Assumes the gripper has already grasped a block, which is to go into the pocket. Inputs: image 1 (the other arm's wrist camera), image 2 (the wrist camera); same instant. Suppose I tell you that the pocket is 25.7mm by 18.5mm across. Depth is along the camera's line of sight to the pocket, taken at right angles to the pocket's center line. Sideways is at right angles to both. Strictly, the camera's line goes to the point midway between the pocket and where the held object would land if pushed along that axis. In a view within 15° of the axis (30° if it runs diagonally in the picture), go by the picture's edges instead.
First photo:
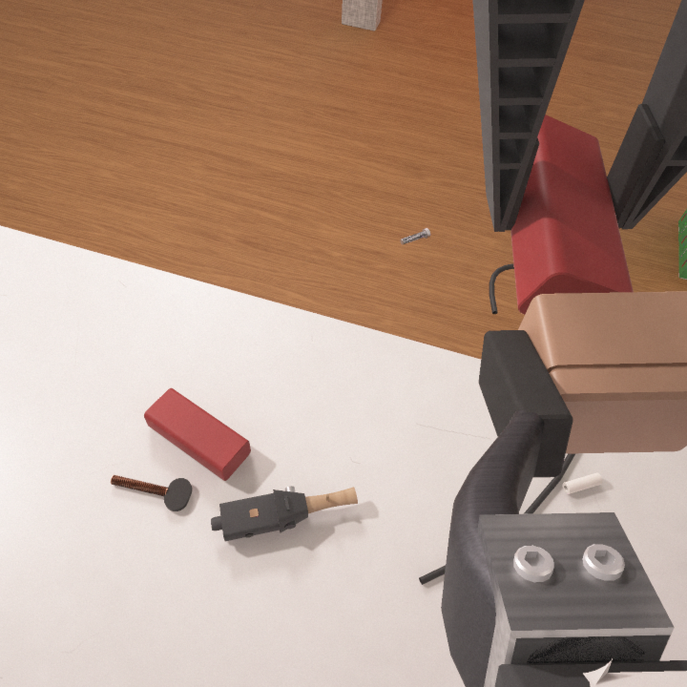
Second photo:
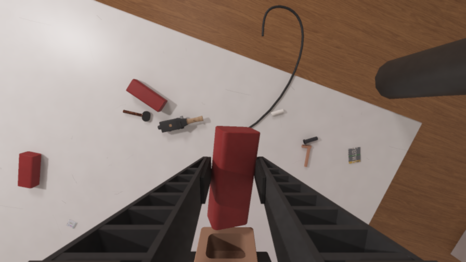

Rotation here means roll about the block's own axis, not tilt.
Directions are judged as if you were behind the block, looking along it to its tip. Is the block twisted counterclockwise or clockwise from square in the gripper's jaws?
counterclockwise
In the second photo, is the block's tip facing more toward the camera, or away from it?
away
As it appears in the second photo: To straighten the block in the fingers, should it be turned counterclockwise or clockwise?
clockwise
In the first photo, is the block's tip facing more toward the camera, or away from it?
toward
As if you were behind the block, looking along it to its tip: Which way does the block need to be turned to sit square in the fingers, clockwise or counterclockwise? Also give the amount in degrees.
clockwise, 22 deg
